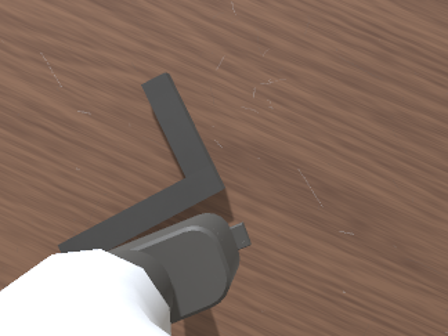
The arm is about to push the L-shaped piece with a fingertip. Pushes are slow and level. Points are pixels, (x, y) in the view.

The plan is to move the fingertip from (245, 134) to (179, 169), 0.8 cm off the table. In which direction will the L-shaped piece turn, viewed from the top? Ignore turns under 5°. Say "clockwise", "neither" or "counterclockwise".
neither
